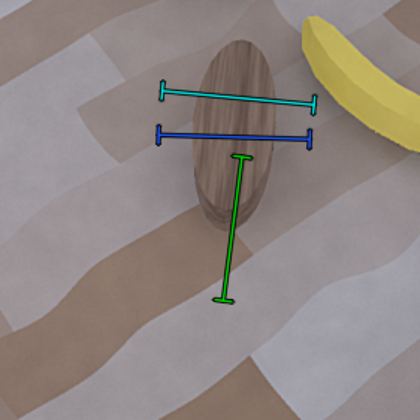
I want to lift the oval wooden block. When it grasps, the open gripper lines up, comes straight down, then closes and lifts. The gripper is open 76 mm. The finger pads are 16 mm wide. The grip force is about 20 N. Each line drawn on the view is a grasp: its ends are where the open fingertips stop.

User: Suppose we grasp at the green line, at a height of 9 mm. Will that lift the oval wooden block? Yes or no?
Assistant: No
